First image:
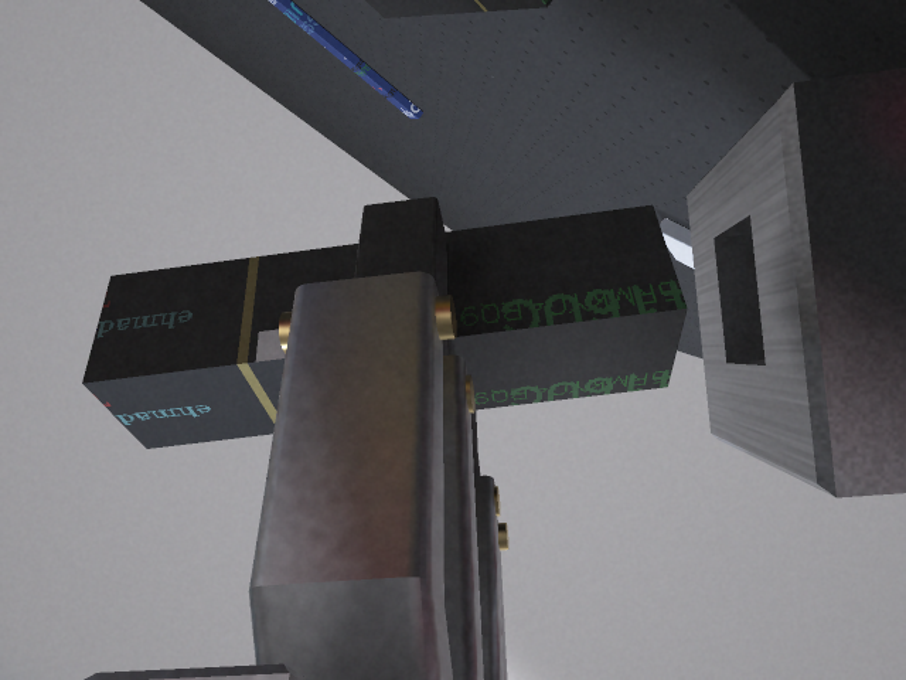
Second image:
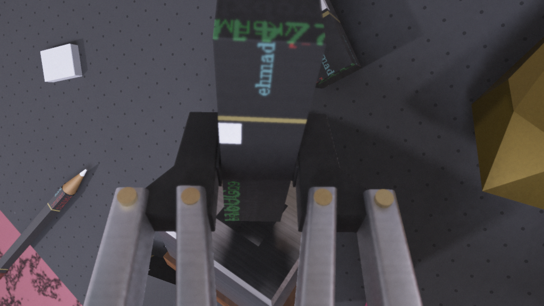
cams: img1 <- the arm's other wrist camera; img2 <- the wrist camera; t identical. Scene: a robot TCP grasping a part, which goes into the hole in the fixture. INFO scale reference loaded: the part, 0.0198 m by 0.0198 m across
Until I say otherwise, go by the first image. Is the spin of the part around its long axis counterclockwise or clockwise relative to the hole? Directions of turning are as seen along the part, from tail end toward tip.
Counterclockwise
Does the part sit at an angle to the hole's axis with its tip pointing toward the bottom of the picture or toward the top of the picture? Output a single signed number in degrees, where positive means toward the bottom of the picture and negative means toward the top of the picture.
-1
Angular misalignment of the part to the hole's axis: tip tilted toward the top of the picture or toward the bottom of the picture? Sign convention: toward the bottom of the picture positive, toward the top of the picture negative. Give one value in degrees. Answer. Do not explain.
-1
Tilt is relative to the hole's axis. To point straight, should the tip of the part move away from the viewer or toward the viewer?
toward
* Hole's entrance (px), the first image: [737, 295]
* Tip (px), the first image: [661, 297]
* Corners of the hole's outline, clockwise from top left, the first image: [713, 238], [750, 214], [765, 365], [726, 363]
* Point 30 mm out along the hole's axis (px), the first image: [537, 316]
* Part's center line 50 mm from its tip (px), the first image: [338, 338]
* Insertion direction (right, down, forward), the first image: [0.99, -0.10, -0.12]
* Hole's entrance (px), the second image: [252, 211]
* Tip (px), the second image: [253, 196]
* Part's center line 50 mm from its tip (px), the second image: [260, 114]
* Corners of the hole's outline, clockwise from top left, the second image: [246, 180], [288, 205], [258, 246], [214, 217]
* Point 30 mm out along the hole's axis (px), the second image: [251, 170]
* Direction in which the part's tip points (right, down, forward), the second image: [-0.08, 0.53, 0.85]
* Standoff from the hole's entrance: 11 mm
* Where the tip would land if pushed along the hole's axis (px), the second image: [253, 209]
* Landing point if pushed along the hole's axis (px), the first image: [736, 290]
